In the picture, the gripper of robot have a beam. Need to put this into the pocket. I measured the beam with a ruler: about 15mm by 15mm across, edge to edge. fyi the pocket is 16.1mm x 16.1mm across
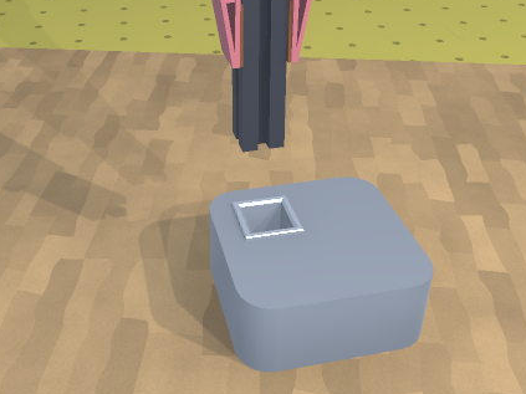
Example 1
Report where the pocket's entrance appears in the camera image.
(266, 215)

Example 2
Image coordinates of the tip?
(257, 139)

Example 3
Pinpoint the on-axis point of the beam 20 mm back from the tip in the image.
(258, 88)

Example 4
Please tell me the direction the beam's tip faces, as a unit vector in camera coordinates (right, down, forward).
[0.02, 0.89, 0.46]

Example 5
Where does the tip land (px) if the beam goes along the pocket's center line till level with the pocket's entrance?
(255, 204)

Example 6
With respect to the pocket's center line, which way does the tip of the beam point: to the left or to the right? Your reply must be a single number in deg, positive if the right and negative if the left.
+1

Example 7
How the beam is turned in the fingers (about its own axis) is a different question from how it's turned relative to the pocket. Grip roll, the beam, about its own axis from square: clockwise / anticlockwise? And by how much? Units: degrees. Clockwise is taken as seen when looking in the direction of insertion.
0°

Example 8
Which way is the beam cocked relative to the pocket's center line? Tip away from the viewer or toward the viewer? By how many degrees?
2° toward

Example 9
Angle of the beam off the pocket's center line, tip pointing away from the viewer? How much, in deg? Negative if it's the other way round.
-2

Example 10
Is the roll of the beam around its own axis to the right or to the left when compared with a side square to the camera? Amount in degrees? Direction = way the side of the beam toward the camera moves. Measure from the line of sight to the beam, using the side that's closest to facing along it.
15° right

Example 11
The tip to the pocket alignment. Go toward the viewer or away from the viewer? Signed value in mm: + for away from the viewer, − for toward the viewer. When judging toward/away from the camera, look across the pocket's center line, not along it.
-6

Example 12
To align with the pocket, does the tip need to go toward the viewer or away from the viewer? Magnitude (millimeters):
6 mm toward
